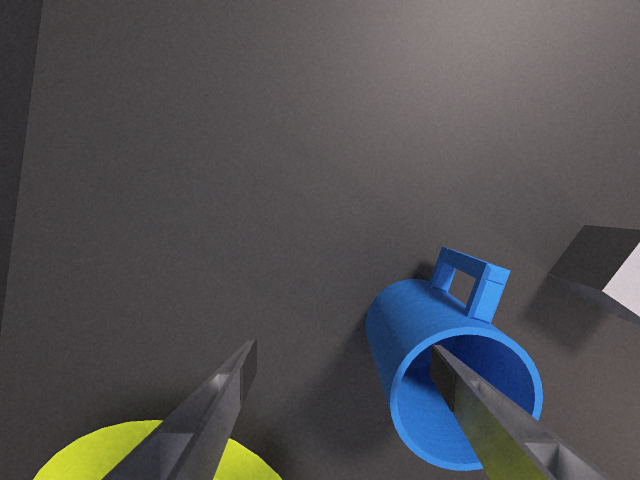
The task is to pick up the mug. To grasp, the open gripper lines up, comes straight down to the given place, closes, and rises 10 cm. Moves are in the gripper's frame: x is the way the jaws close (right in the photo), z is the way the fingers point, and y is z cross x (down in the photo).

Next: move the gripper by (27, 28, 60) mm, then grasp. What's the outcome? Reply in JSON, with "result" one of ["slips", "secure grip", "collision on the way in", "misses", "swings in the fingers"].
{"result": "secure grip"}

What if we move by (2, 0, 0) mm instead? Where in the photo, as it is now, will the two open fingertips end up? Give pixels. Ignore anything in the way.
(261, 356) and (435, 360)

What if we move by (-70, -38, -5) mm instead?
(67, 259) and (250, 263)

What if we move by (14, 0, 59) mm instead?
(301, 311) and (423, 313)

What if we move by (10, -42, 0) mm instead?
(284, 252) and (463, 255)
